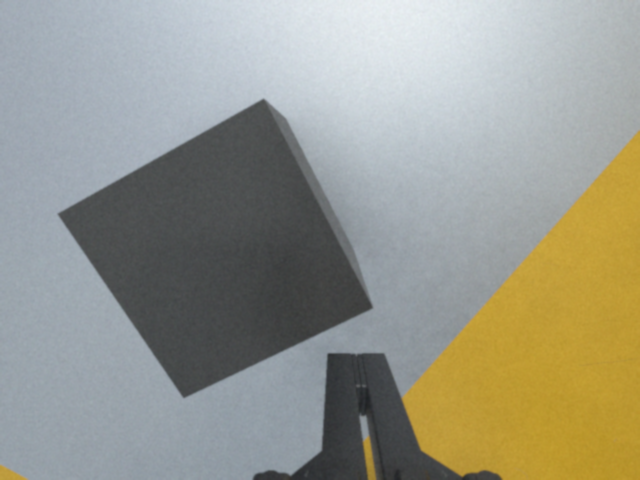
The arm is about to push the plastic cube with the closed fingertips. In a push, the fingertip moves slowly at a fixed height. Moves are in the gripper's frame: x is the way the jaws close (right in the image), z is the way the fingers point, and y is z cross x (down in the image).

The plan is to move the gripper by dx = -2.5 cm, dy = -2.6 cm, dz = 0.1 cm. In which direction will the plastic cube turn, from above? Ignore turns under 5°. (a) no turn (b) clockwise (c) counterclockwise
a

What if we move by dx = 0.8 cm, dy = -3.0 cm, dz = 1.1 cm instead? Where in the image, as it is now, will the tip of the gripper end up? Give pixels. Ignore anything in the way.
[377, 271]

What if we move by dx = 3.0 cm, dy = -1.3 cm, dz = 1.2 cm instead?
[440, 313]

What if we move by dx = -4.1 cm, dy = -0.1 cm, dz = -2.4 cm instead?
[210, 417]
